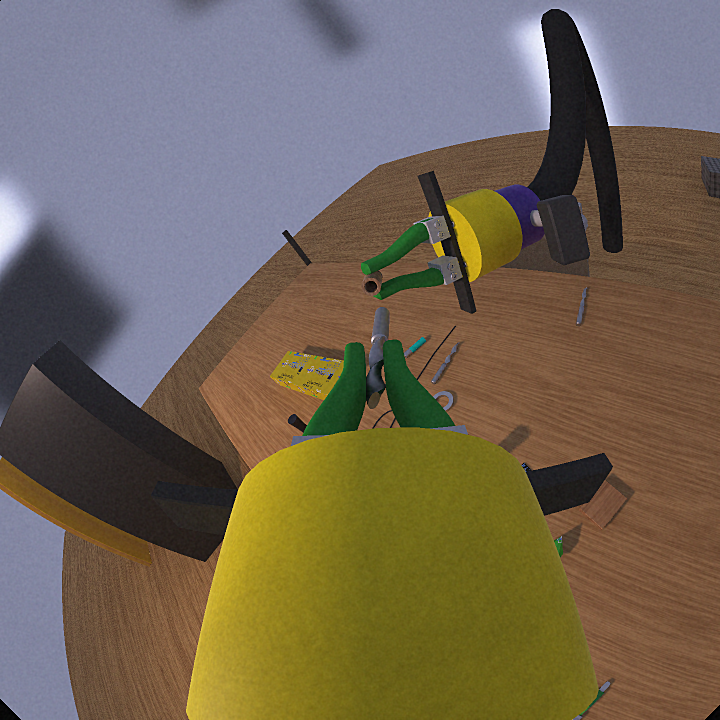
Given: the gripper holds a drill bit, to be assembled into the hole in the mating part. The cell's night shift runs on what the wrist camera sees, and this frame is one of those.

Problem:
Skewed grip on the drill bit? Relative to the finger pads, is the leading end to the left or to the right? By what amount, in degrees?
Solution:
5.5 deg right
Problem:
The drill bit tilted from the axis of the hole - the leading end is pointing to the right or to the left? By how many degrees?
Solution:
0.7 deg left
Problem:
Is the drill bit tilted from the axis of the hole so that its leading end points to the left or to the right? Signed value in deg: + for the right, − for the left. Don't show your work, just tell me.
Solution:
-0.7
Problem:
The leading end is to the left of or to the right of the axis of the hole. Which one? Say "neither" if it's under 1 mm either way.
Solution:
Right
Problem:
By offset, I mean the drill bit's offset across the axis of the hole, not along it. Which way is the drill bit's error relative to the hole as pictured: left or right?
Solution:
Right
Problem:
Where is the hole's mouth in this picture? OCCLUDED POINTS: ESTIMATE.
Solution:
x=371, y=286
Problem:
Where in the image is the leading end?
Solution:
x=382, y=313
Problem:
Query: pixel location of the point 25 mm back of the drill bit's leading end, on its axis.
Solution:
x=380, y=332
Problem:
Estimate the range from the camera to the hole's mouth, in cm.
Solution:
21.4 cm
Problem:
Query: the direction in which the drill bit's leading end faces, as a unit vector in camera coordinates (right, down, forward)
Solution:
[0.09, -0.50, 0.86]
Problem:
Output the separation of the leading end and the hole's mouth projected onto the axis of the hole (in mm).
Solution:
38.9
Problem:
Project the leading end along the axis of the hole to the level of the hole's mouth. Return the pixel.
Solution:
x=385, y=290
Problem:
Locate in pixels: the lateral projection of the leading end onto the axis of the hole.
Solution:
x=365, y=308
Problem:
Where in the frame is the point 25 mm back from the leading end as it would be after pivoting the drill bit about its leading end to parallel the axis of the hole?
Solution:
x=379, y=332
